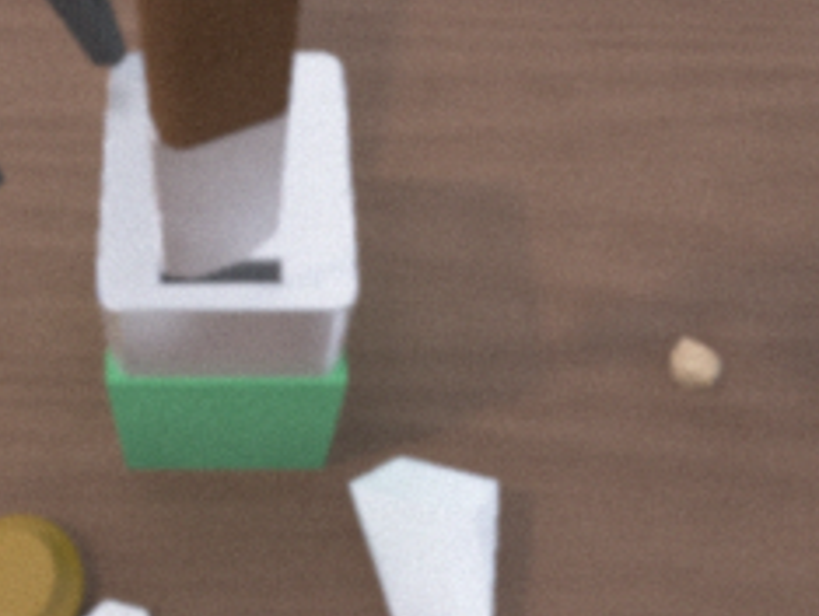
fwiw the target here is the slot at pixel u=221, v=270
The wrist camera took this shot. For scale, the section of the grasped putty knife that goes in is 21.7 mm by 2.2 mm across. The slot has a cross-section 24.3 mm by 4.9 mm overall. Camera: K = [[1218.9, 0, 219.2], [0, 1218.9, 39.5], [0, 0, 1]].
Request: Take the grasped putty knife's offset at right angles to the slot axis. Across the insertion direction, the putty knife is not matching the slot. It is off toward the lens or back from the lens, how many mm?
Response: Toward the lens, 6.6 mm.
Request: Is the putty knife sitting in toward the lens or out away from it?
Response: in
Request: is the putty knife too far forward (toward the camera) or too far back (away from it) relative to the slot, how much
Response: too far forward, 6.6 mm
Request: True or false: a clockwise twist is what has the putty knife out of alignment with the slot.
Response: False
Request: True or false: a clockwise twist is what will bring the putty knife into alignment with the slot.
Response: True
